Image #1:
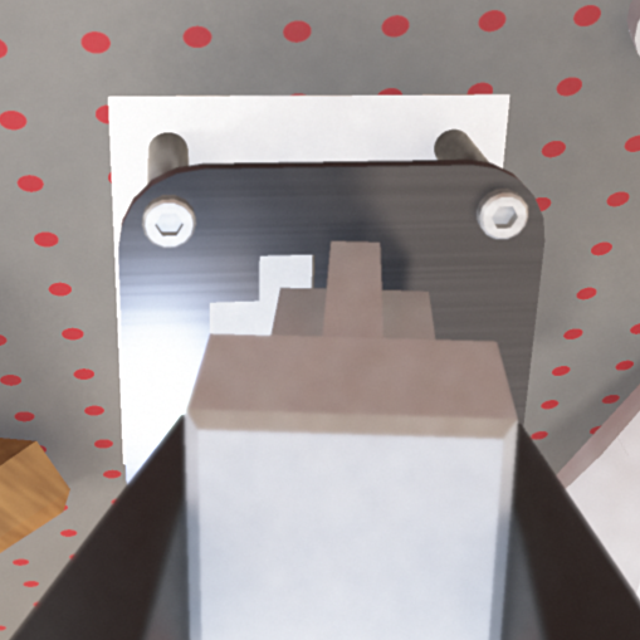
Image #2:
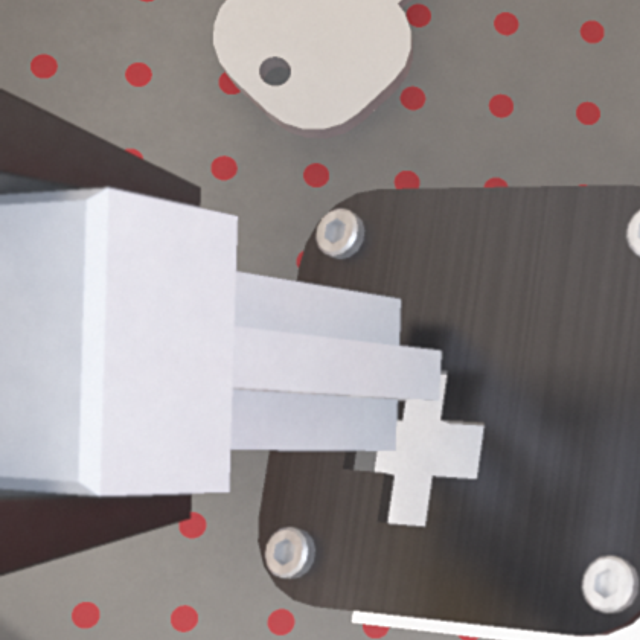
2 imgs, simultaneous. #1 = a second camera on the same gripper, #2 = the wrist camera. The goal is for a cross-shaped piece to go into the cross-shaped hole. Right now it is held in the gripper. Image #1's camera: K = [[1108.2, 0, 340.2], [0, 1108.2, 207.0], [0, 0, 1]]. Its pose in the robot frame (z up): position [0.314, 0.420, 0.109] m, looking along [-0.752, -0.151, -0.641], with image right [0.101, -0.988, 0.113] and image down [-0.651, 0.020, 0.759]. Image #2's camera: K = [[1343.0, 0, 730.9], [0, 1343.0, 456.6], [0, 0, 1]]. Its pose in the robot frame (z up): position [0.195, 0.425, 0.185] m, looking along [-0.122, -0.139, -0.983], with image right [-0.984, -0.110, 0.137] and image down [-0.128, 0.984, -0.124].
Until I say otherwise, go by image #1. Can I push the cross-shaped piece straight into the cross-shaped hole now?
No. Swing the cross-shaped piece's back end 8.4° right and 6.7° away from the camera, pivoting on its leading end. Move the cross-shaped piece 7.7 mm left and 1.0 mm away from the camera. Then guide it straight in.
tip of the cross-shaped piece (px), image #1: (353, 308)
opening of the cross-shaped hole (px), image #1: (285, 324)
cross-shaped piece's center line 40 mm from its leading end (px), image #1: (348, 515)
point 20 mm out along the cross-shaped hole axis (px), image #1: (307, 422)
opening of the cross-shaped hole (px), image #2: (412, 446)
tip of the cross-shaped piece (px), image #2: (383, 375)
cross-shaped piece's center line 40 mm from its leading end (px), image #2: (57, 346)
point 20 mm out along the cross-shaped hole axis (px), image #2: (293, 408)
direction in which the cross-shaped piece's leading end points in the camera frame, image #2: [0.42, 0.00, 0.91]
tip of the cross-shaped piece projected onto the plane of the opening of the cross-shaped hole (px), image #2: (397, 380)
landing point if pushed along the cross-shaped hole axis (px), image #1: (349, 297)
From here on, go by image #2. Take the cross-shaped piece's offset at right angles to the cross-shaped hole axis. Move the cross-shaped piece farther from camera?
No
